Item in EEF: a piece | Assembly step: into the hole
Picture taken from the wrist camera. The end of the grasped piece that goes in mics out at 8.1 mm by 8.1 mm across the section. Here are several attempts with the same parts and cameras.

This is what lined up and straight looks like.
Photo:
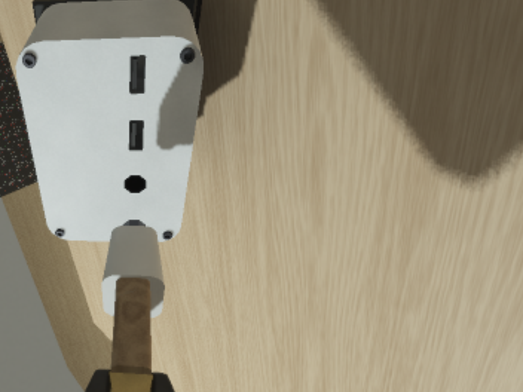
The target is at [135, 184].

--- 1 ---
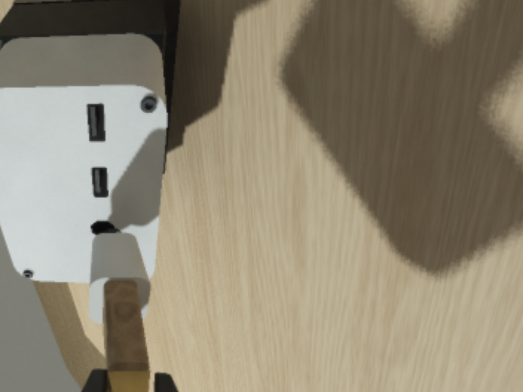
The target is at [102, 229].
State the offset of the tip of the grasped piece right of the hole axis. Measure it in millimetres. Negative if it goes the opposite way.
3.7
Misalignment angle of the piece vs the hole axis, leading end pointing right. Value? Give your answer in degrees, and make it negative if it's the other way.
-6.7
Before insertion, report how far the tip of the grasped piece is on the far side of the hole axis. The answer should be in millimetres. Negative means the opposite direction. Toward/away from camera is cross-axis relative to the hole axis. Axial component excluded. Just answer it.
-0.6
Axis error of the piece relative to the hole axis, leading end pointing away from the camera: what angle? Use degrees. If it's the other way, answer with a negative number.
5.3
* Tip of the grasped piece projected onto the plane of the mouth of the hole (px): [112, 228]
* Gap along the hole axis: 3.8 mm

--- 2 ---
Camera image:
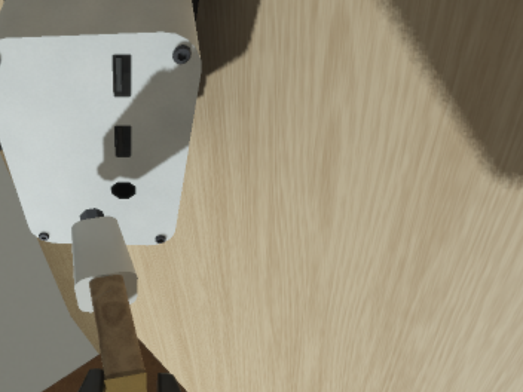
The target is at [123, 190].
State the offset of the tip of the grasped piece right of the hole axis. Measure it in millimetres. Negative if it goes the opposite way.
-10.6
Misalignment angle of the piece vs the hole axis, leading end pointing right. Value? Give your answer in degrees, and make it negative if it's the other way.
-13.5
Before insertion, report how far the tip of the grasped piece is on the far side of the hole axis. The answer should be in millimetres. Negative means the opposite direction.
1.7
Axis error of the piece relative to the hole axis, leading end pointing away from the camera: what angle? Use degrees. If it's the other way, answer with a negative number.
1.0
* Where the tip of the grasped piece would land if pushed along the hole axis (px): [94, 191]
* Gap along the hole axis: 11.4 mm

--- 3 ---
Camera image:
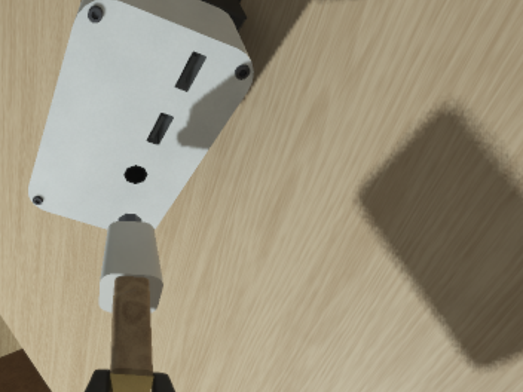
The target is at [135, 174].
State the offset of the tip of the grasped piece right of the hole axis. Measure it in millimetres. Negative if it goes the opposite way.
-1.8
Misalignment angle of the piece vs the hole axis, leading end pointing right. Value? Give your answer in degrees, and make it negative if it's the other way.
-1.4
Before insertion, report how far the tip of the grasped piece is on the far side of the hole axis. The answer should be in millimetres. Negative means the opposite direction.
-0.7
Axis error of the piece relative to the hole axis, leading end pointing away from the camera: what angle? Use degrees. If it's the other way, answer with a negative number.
-3.2
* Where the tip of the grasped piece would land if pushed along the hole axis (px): [131, 173]
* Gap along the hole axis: 27.4 mm

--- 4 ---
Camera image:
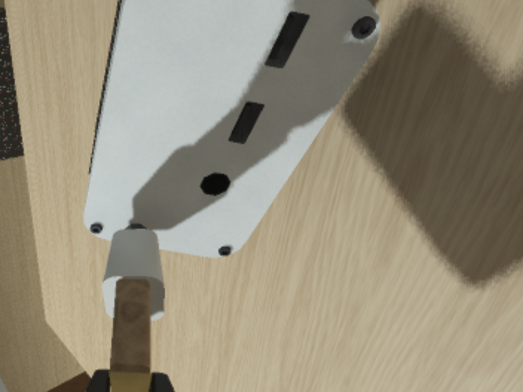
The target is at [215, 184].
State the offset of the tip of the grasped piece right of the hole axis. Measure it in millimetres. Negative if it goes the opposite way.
-27.5
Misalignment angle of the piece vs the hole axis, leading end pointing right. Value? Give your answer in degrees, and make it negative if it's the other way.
0.2
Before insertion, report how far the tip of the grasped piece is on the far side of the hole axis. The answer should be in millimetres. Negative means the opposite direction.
16.4
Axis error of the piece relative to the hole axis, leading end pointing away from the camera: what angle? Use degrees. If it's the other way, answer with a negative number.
1.8
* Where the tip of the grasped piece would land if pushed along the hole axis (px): [135, 227]
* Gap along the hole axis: 2.2 mm

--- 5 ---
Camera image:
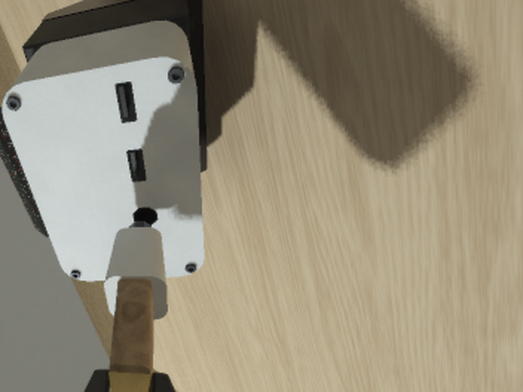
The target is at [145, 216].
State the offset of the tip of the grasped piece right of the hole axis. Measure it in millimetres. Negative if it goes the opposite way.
-1.6
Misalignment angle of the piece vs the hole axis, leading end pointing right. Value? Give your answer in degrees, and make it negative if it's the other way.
0.2
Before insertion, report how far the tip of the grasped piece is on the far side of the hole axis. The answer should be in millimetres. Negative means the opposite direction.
0.1
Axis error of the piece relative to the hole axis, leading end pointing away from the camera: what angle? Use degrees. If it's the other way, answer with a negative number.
-3.0
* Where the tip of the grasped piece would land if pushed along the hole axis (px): [140, 216]
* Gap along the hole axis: 7.0 mm

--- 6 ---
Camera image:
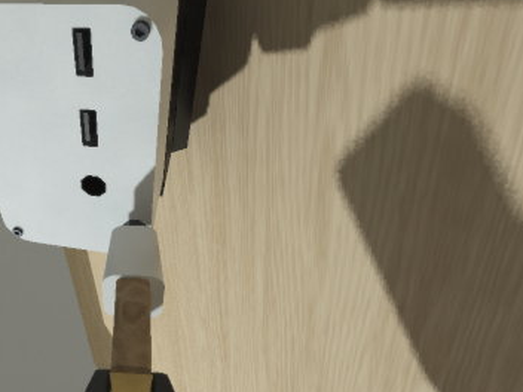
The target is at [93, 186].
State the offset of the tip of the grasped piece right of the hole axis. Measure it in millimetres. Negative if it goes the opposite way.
17.9
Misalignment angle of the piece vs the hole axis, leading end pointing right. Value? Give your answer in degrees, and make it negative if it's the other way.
-8.8
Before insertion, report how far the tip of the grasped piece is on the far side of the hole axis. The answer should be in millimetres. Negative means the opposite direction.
11.1
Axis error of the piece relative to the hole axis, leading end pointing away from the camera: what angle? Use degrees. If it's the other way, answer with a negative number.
2.5
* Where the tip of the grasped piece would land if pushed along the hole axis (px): [135, 222]
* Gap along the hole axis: 2.2 mm

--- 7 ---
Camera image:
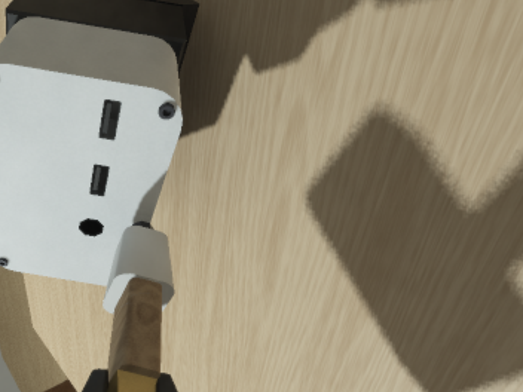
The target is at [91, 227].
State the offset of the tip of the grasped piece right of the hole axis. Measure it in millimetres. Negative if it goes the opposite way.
18.5
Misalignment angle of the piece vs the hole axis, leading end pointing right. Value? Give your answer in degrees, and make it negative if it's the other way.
1.7
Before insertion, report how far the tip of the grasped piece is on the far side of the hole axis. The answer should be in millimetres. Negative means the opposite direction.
-2.7
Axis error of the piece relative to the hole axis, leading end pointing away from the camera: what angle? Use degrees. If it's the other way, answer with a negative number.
0.4
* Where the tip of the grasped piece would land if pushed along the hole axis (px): [142, 227]
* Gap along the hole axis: 1.0 mm
